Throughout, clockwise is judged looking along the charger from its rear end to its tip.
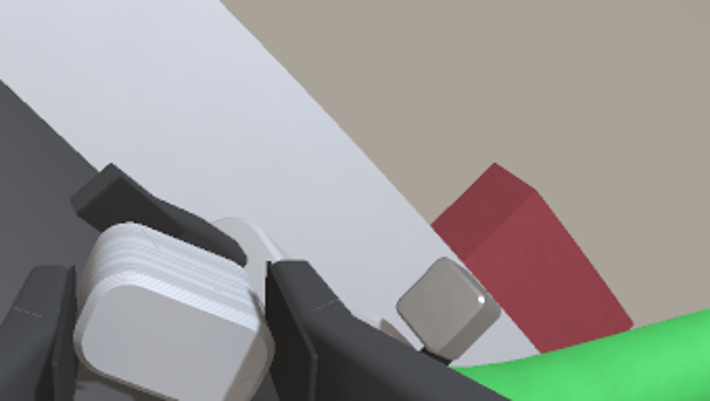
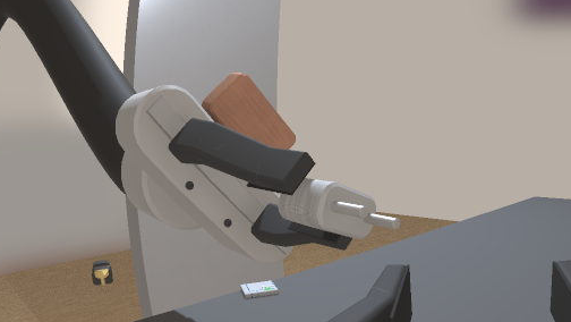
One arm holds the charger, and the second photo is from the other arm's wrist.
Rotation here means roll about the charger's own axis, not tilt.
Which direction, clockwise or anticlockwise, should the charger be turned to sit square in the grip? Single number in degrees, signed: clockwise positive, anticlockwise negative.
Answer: -24
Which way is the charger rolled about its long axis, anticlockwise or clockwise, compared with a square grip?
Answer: clockwise
